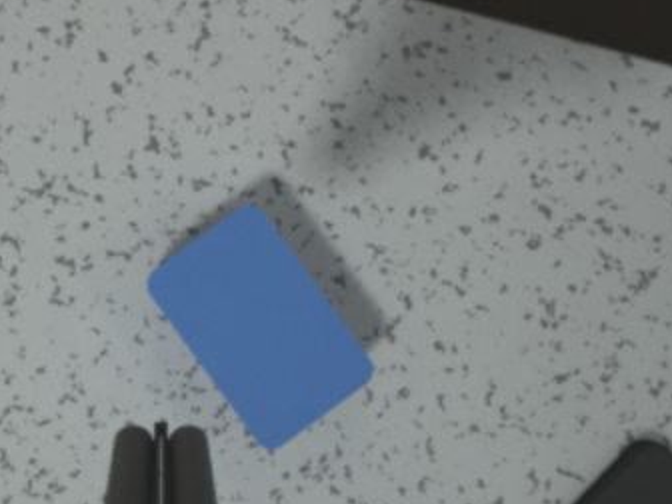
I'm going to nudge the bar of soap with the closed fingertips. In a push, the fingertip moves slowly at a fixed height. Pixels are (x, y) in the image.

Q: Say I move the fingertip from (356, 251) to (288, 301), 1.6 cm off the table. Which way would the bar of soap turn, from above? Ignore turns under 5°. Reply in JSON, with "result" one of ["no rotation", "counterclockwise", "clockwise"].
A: {"result": "no rotation"}
